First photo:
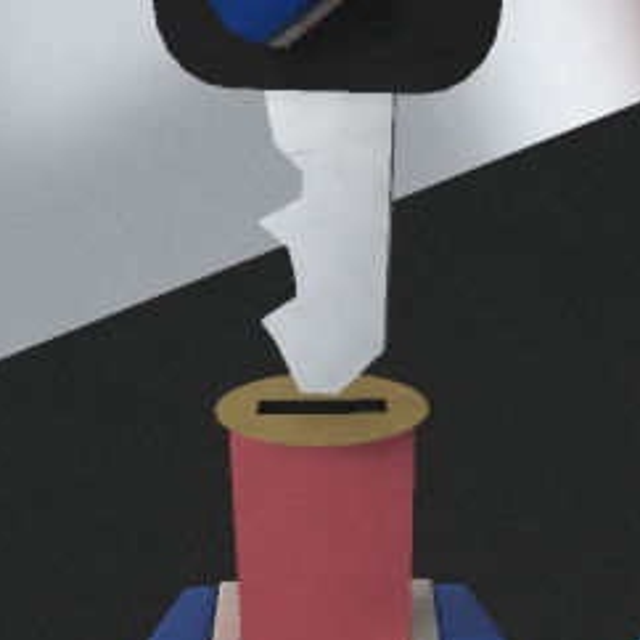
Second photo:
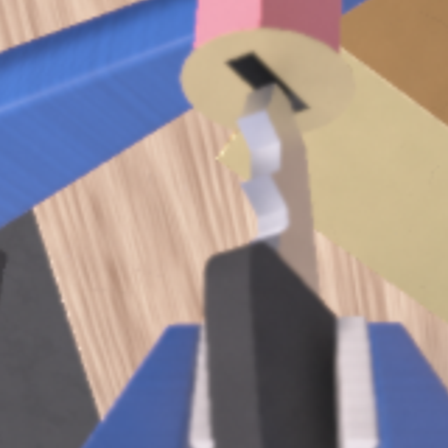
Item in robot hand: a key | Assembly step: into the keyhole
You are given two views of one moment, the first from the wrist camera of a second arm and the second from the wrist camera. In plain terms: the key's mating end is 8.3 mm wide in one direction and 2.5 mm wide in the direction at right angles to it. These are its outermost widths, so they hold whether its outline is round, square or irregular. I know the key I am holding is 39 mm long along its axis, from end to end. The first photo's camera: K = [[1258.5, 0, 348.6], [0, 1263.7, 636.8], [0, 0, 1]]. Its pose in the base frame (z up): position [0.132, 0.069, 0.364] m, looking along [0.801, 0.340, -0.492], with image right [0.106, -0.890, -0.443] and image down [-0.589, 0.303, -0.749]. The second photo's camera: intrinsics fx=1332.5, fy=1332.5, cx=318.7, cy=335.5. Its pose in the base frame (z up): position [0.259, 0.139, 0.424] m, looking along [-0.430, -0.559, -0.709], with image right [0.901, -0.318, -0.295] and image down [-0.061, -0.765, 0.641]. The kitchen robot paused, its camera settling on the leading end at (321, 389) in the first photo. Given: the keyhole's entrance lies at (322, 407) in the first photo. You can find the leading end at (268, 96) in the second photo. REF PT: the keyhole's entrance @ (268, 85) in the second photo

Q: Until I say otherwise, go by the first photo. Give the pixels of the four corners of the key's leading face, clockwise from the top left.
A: (306, 384), (342, 386), (337, 394), (300, 392)
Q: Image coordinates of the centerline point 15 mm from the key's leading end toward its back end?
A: (325, 148)
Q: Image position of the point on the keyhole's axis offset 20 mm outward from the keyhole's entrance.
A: (316, 83)
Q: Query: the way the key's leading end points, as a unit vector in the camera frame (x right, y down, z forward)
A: [-0.03, 0.92, 0.40]
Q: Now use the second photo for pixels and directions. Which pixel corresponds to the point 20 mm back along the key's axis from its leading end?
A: (286, 309)
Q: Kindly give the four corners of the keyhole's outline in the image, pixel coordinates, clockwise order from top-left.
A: (223, 61), (253, 50), (310, 107), (282, 117)
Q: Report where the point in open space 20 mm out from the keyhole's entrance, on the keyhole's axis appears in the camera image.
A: (256, 299)
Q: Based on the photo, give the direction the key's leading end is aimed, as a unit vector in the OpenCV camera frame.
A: [-0.09, -0.88, 0.47]
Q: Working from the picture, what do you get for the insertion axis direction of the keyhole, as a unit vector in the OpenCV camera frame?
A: [0.03, -0.89, 0.45]
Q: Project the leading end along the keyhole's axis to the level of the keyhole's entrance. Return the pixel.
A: (269, 84)
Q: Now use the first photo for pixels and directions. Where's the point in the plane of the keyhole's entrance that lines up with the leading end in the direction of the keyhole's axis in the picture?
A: (322, 406)
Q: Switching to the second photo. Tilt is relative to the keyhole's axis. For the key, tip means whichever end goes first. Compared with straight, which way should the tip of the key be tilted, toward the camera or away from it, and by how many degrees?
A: Toward the camera, 2°
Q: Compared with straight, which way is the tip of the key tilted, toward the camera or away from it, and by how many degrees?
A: Away from the camera, 2°
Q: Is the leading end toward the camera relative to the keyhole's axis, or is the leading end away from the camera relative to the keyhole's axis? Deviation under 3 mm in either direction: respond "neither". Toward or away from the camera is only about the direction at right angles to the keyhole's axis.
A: neither
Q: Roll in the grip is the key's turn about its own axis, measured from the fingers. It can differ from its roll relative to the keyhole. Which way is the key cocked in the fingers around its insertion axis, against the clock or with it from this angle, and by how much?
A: Against the clock, 24°
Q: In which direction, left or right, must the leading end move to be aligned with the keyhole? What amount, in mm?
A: Left, 0.1 mm
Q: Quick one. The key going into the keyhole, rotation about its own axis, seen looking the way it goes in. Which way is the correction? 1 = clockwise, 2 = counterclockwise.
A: 2
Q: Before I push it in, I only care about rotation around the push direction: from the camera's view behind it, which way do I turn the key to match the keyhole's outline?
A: Counterclockwise
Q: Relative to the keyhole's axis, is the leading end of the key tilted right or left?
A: Left
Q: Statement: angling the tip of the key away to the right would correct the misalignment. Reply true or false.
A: true
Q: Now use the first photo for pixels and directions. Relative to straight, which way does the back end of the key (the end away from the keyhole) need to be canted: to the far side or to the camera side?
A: Camera side
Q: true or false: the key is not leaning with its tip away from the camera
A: true
